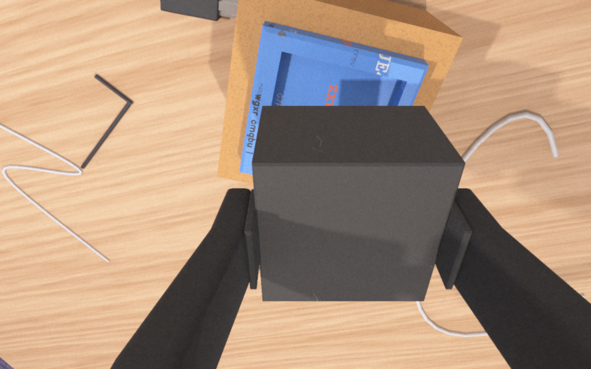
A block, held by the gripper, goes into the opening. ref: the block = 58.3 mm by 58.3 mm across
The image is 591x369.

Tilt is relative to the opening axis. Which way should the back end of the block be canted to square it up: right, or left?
It should be canted left.

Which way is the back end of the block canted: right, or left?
It's canted right.

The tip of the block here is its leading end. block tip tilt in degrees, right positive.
-3

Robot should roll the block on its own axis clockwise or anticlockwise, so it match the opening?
clockwise

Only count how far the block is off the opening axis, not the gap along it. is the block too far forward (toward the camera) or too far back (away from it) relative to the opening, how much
too far back, 2 mm

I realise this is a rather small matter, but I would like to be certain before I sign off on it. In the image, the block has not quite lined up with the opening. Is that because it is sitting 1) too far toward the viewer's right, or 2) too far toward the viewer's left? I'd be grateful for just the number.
1

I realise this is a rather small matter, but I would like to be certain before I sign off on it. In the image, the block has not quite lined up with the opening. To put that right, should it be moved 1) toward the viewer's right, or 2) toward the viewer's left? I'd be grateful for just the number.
2
